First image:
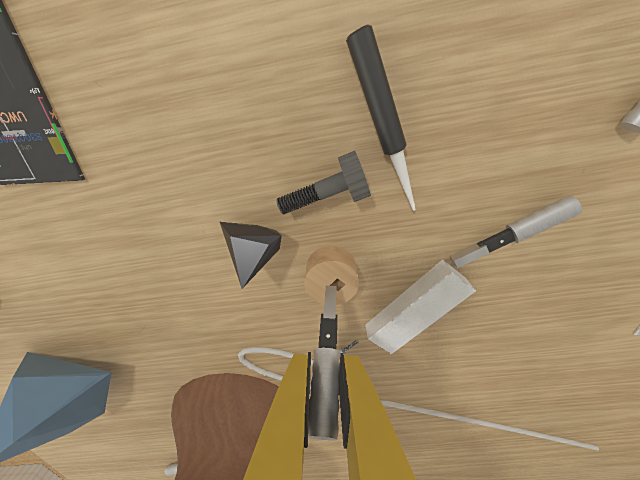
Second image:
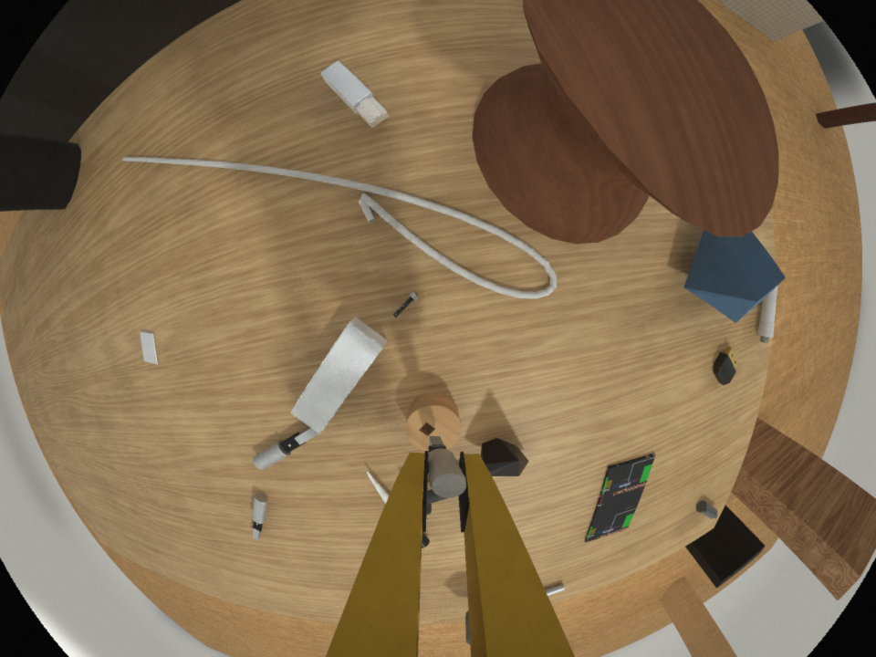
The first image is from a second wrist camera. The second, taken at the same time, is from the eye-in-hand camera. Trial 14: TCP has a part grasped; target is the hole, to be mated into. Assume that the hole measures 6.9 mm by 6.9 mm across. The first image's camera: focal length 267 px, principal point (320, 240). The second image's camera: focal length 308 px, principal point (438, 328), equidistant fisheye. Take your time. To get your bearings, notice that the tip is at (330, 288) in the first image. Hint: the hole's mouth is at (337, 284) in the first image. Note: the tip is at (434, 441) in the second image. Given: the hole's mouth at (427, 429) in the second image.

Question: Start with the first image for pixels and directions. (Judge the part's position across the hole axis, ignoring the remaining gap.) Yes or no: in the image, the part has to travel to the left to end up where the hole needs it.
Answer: No

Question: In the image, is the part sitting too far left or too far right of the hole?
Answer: Left

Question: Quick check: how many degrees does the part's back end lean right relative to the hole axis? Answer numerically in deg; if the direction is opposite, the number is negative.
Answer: -5

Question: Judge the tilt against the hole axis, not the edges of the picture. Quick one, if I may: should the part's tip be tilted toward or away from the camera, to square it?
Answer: Away

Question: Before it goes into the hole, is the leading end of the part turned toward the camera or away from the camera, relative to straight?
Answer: toward

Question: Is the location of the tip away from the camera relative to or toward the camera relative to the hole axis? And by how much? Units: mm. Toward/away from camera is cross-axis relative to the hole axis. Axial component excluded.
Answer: Toward, 3.5 mm

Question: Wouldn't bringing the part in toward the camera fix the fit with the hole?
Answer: No

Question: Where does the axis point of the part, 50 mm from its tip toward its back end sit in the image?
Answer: (325, 385)

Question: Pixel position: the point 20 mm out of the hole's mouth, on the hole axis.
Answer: (339, 307)

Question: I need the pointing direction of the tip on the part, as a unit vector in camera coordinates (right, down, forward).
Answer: [0.08, -0.74, 0.67]

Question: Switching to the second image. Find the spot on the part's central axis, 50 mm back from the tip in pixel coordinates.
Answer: (443, 469)

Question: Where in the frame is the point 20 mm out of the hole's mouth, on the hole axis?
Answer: (426, 449)

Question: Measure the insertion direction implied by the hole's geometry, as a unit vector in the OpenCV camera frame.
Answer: [-0.03, -0.22, 0.98]

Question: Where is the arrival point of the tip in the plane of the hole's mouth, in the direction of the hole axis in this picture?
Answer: (434, 434)

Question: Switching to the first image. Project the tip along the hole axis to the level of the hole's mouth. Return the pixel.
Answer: (330, 280)

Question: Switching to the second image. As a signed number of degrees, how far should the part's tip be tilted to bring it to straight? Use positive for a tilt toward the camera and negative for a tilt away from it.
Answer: +20°

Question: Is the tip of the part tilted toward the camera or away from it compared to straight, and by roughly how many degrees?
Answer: Away from the camera, 20°
